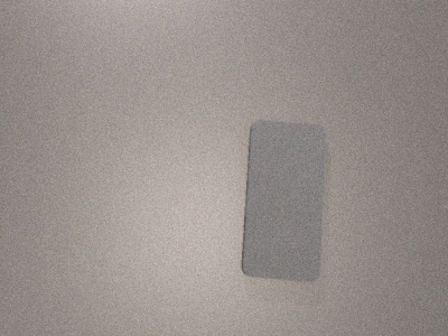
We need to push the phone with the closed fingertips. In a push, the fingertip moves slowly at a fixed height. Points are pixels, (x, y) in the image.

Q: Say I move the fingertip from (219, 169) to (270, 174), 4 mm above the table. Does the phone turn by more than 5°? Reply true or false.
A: true
